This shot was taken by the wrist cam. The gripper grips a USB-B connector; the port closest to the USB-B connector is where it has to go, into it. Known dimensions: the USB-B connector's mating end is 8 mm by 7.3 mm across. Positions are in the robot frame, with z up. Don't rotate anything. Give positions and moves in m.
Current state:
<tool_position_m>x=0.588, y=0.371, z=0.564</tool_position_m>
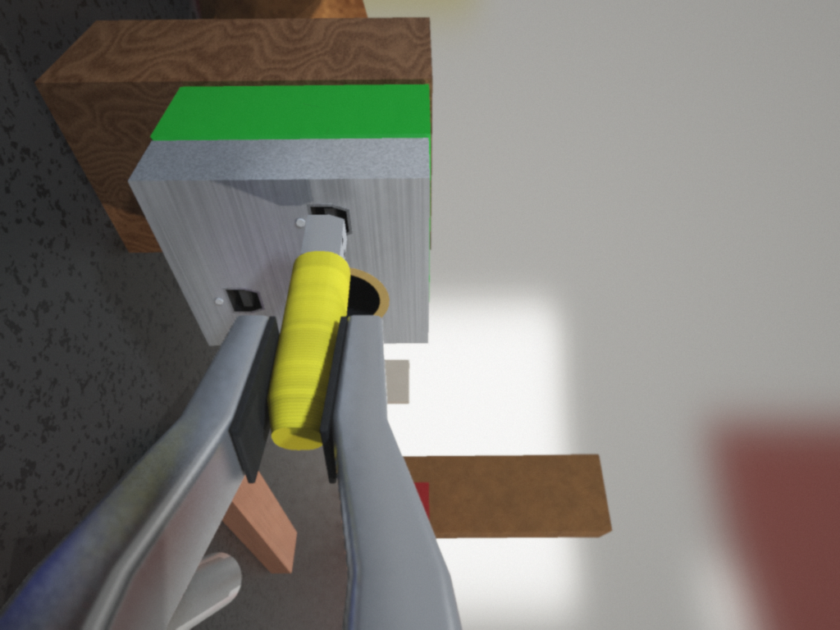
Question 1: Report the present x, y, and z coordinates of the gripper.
x=0.588, y=0.371, z=0.564
